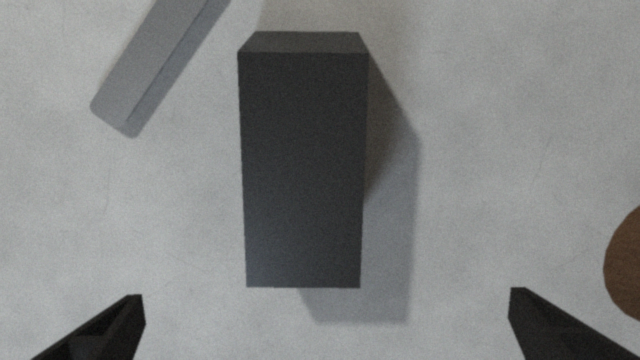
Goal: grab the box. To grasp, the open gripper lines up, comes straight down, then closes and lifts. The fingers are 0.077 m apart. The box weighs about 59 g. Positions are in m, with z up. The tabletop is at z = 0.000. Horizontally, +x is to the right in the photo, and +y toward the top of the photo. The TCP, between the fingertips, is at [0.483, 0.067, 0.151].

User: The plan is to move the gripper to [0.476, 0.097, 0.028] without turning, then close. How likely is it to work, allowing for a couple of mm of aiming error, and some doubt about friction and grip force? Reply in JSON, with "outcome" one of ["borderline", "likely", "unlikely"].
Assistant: {"outcome": "likely"}

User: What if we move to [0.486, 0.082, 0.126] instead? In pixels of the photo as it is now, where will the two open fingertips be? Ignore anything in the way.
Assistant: [178, 199] and [497, 193]
